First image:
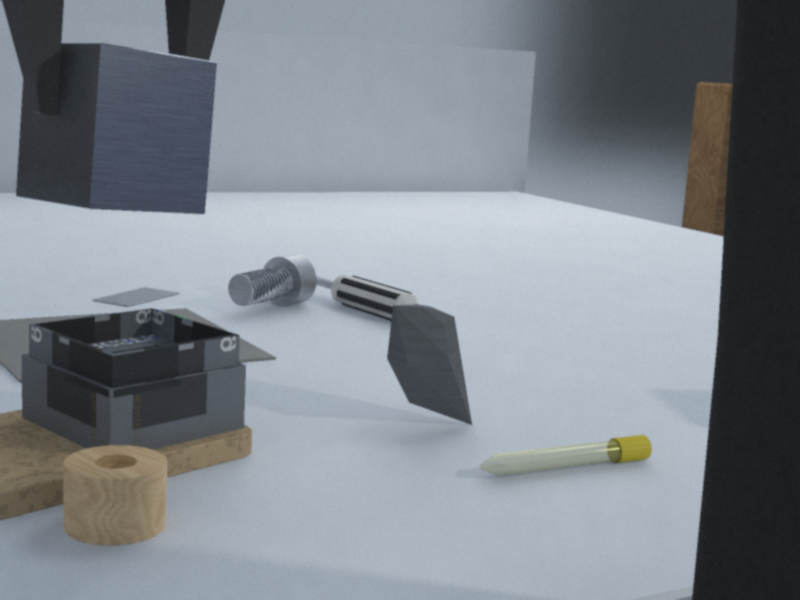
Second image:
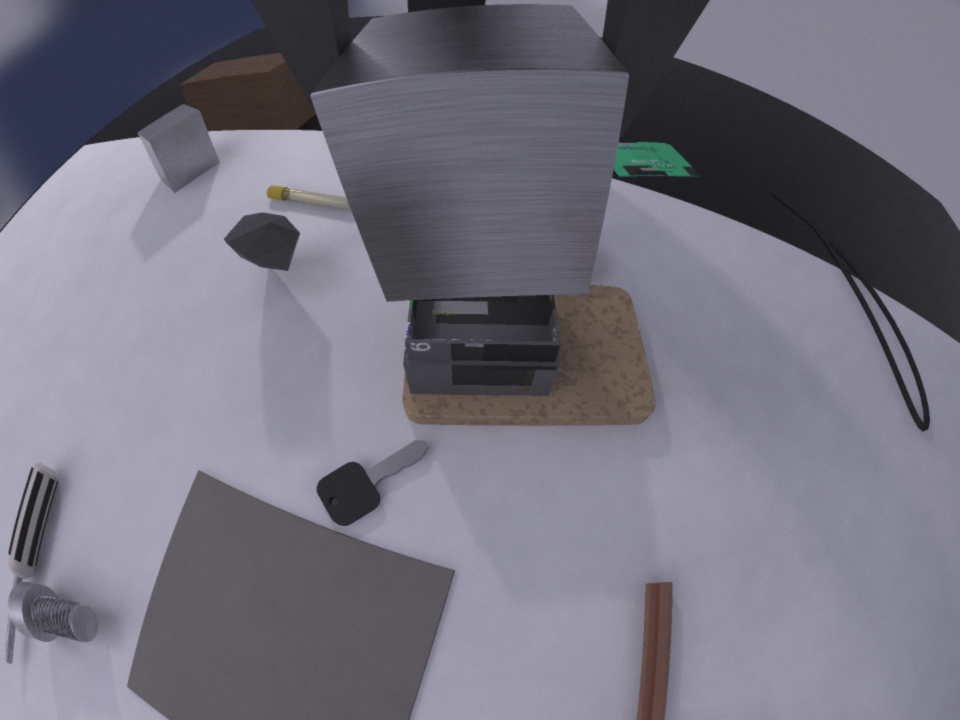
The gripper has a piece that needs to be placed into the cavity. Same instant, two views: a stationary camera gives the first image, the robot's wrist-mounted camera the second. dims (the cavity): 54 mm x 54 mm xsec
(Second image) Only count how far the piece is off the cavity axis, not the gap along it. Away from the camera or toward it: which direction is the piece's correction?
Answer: Away from the camera.
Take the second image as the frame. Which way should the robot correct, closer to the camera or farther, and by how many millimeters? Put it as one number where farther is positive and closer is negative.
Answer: +18.4 mm
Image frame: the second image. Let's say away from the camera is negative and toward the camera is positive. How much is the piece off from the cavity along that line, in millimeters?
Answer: +18.4 mm
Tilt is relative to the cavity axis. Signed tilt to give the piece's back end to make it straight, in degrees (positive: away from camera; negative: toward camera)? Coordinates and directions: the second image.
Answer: +2.2°
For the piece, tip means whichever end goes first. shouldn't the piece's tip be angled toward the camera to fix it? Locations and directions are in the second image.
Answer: yes
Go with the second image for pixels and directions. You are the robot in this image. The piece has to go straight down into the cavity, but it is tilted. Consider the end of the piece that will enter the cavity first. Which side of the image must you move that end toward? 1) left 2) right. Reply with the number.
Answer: 1
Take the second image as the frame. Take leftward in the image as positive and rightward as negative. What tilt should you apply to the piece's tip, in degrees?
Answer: 5.2°
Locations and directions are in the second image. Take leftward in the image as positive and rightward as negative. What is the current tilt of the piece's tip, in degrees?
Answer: -5.2°
